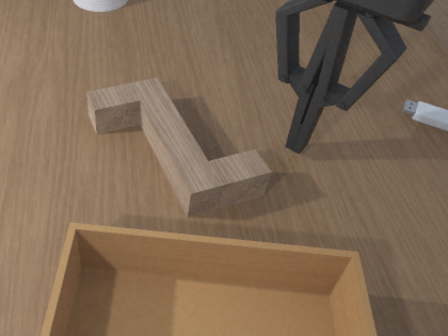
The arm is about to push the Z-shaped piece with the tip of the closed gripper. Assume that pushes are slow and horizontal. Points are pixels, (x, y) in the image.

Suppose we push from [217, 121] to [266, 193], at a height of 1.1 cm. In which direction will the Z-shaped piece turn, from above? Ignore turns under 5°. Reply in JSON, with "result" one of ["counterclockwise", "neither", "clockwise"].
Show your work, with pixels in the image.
In the image, it goes mostly down.
The center of mass is at [171, 141].
The push's line passes right of the center of mass.
Pushing down, right of the center of mass, turns it clockwise.
Answer: {"result": "clockwise"}
